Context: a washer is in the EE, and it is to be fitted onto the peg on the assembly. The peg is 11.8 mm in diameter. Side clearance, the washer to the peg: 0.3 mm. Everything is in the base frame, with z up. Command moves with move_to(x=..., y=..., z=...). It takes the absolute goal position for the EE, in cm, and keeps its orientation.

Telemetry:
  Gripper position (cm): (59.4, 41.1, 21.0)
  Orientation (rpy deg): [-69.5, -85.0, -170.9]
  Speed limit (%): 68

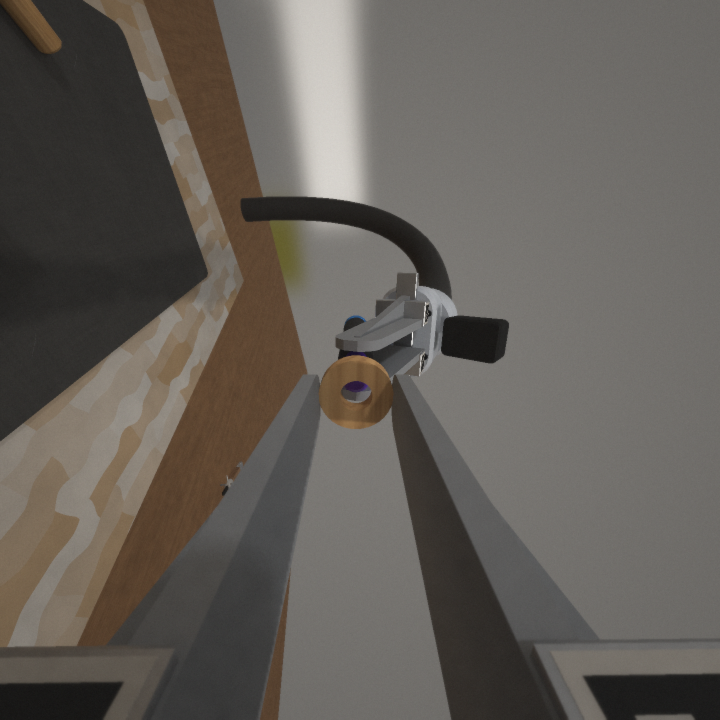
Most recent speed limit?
68%
